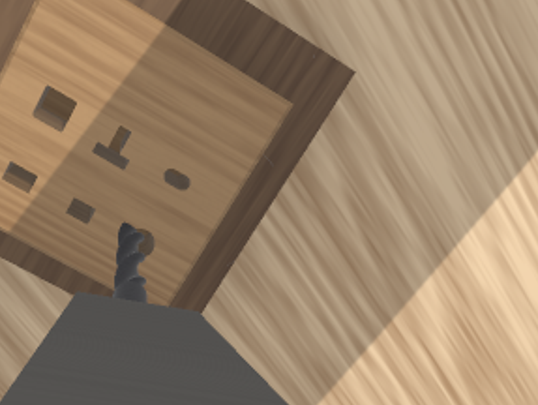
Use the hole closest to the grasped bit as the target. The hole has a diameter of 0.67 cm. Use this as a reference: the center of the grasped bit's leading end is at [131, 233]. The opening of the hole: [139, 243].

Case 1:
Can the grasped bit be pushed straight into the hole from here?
No. Move the grasped bit 2 mm to the right and 5 mm further from the camera. Then slide it straight in.
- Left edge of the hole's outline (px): [124, 243]
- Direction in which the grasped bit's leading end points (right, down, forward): [-0.02, -0.38, 0.92]
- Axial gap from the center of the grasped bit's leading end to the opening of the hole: 8 mm
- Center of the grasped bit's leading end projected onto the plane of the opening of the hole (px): [131, 223]
